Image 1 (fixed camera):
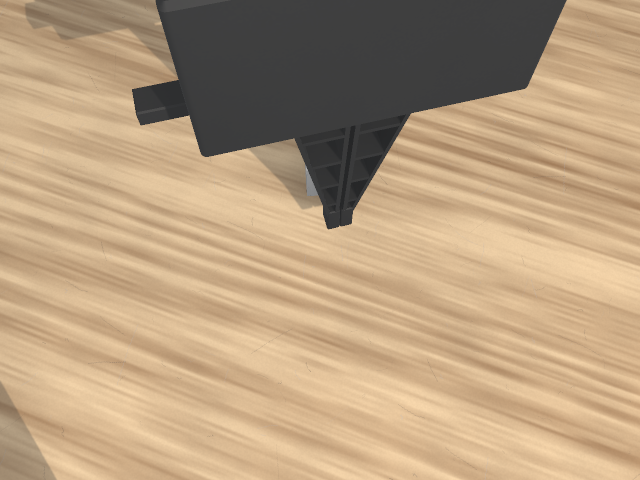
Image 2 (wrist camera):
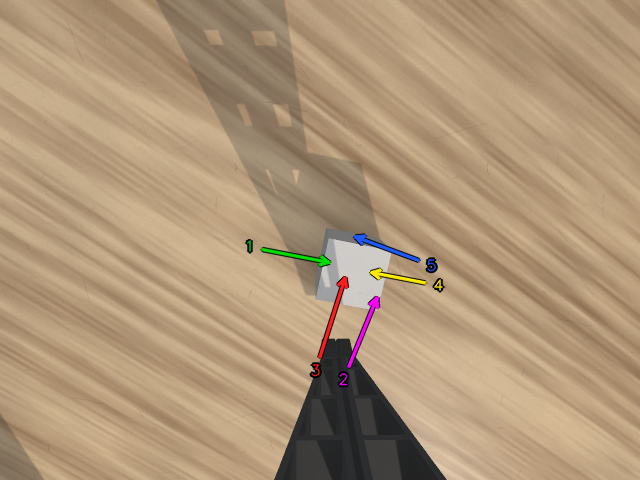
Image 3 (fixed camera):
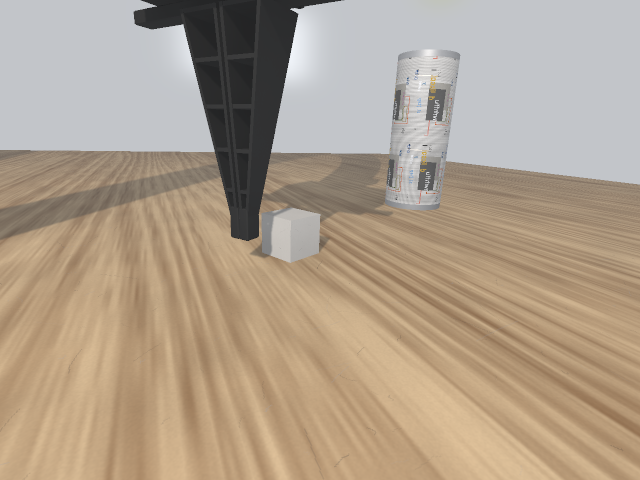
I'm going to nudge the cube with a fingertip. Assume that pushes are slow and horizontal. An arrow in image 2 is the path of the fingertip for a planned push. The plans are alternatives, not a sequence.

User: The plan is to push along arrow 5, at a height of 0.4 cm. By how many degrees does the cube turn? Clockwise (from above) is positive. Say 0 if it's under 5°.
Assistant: -45

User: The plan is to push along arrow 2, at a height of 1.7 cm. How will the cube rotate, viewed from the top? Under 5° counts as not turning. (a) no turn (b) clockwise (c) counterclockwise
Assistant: c
